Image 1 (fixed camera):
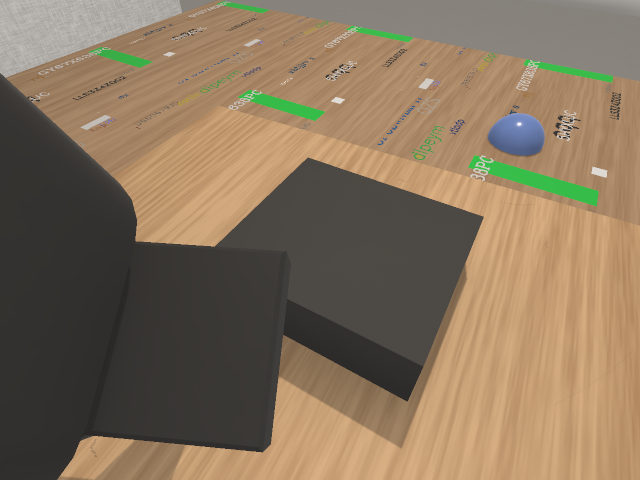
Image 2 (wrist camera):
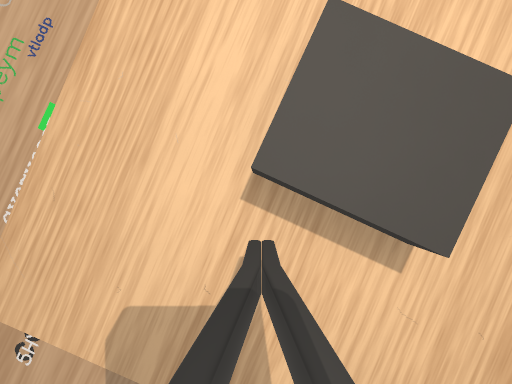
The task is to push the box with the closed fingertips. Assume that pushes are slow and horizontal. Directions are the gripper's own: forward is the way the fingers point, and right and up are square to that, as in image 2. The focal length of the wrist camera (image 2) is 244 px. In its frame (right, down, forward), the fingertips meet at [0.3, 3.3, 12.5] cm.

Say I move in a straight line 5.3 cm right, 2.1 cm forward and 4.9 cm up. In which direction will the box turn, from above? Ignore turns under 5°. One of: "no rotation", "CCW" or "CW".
no rotation

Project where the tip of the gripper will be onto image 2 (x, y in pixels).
[364, 150]

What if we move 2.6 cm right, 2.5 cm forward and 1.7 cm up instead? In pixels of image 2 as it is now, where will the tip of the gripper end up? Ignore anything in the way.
[306, 204]

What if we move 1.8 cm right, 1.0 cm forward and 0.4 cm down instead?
[293, 251]
